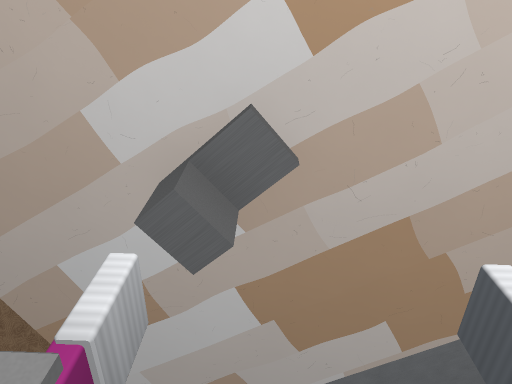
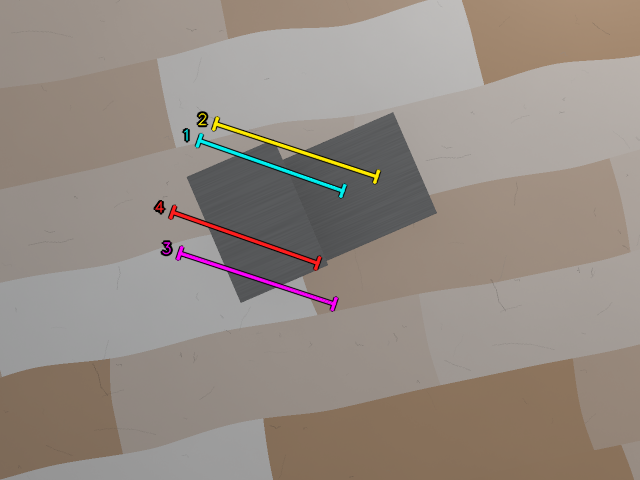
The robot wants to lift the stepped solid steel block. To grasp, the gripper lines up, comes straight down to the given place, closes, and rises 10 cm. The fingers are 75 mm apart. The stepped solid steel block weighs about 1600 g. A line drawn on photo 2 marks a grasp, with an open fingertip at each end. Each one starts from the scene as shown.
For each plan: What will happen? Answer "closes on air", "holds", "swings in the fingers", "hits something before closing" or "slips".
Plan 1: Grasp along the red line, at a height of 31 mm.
hits something before closing
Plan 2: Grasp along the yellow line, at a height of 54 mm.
slips
